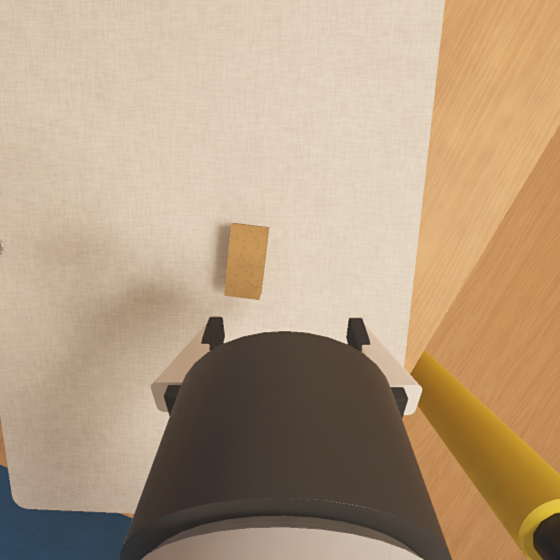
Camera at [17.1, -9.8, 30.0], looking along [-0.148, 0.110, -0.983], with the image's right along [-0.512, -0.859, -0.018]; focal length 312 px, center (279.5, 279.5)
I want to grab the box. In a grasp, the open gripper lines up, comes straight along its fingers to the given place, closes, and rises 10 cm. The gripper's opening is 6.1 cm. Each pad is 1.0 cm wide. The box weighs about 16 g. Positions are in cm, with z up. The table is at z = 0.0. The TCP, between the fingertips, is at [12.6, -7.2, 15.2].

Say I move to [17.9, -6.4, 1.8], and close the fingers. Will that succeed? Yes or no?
Yes

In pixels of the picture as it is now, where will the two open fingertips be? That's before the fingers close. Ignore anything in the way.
[214, 233] and [282, 233]
